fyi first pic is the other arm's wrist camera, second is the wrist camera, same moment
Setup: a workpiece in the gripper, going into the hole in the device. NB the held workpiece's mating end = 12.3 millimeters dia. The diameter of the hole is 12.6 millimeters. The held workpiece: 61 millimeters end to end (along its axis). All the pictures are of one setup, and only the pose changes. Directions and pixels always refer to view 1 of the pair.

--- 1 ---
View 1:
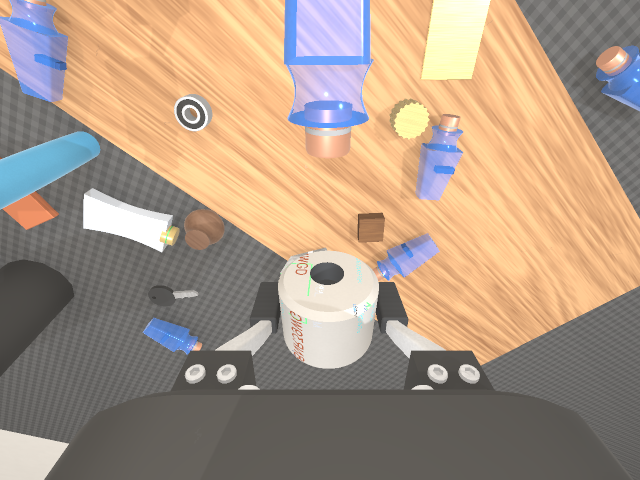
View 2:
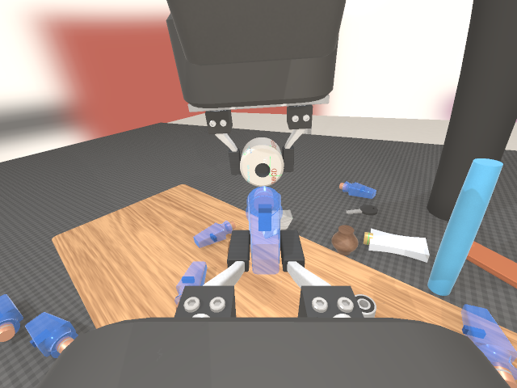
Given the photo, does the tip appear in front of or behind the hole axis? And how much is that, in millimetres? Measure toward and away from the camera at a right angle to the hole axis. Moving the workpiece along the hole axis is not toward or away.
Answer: 0.0 mm

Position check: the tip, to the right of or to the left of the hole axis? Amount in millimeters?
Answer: 0.0 mm

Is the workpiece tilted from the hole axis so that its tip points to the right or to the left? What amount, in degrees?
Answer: 0 degrees

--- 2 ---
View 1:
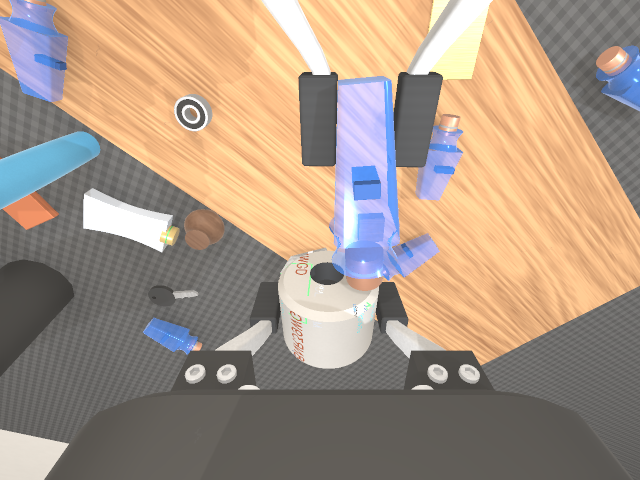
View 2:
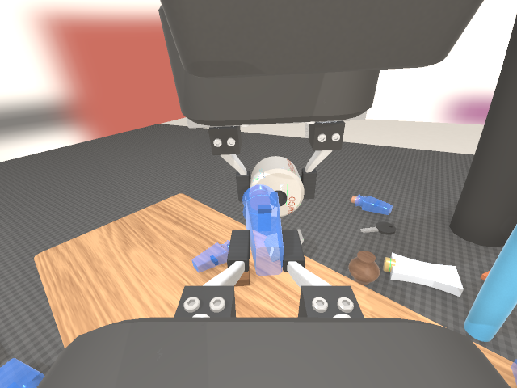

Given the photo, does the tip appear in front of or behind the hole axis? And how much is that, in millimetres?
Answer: In front, 4.9 mm

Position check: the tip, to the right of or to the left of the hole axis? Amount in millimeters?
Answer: Right, 13.2 mm

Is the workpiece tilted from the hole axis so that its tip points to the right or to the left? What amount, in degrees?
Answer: Right, 5 degrees

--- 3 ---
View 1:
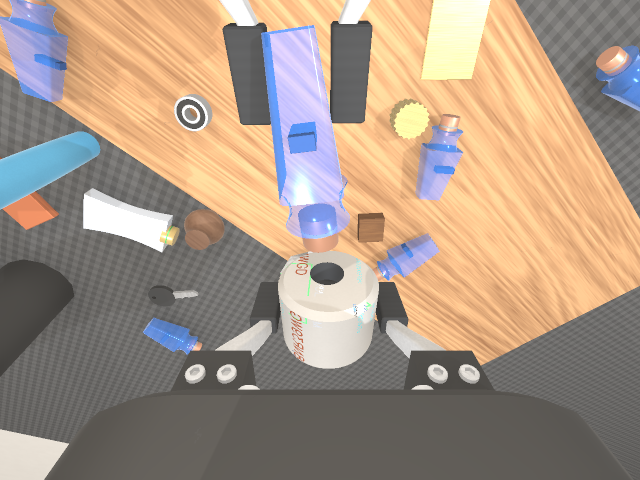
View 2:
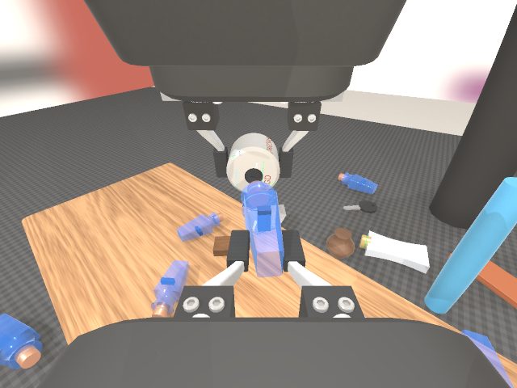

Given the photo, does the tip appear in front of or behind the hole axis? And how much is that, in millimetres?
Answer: Behind, 1.6 mm

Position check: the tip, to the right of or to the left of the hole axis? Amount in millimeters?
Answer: Left, 2.1 mm

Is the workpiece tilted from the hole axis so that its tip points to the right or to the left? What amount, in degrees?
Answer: Right, 7 degrees

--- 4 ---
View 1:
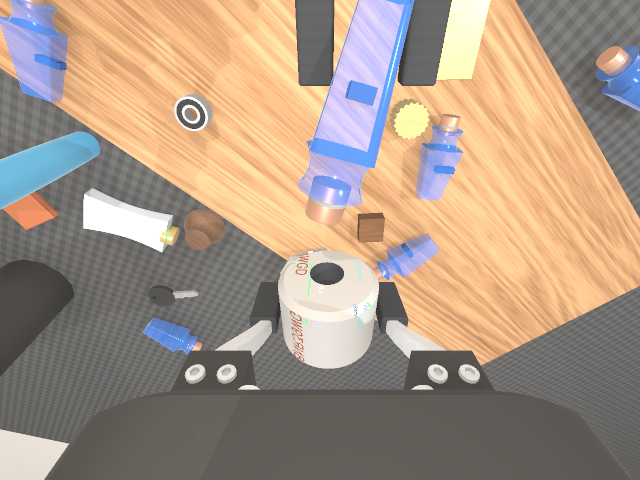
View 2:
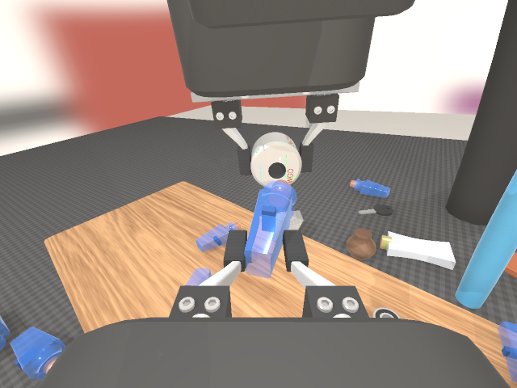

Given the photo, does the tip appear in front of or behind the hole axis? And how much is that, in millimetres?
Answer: Behind, 2.4 mm

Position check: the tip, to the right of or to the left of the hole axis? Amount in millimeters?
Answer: Left, 1.5 mm

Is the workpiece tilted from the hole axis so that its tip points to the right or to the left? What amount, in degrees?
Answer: Left, 15 degrees

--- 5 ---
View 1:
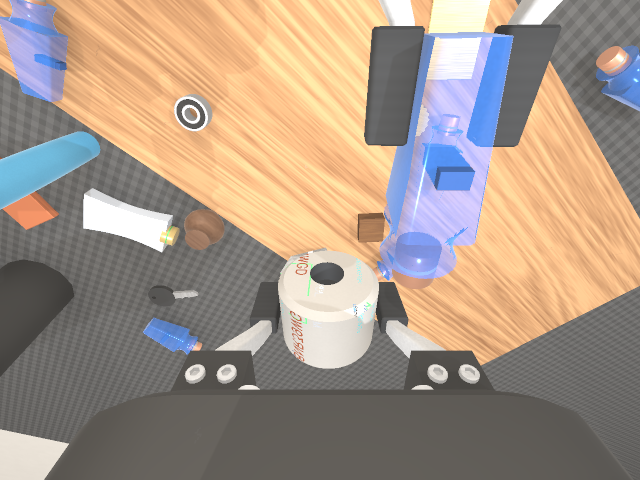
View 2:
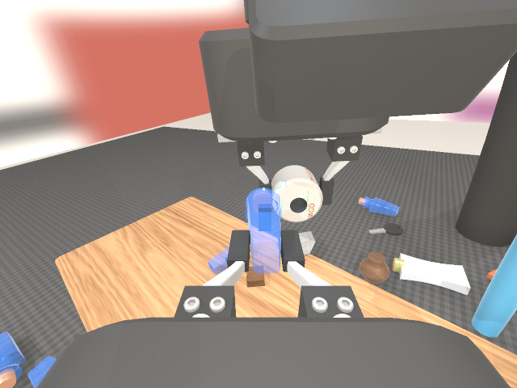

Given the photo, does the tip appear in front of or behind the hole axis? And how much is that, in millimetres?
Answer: In front, 8.7 mm

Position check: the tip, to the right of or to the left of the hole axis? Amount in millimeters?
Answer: Right, 28.0 mm

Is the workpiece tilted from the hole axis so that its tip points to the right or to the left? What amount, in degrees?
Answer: Right, 1 degree

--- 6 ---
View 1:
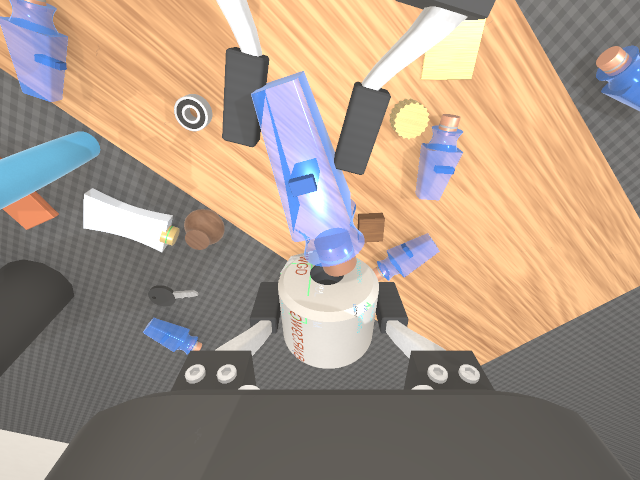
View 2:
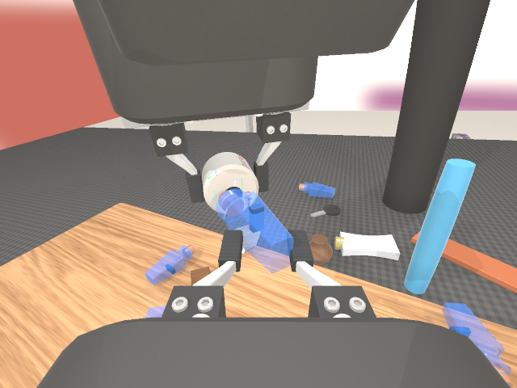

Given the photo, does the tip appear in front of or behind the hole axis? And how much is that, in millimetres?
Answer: In front, 0.2 mm

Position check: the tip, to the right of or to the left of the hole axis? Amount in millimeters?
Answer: Right, 4.7 mm

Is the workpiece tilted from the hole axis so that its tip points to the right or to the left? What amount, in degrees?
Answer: Right, 16 degrees
